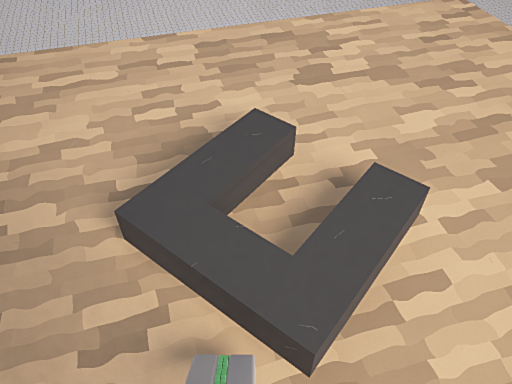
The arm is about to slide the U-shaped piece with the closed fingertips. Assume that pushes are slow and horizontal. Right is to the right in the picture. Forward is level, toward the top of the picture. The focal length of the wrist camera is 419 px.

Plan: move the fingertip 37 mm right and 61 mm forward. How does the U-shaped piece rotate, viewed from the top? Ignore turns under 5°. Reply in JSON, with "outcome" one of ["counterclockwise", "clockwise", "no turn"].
{"outcome": "counterclockwise"}

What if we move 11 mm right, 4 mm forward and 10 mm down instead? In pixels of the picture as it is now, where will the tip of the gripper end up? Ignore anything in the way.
(254, 368)
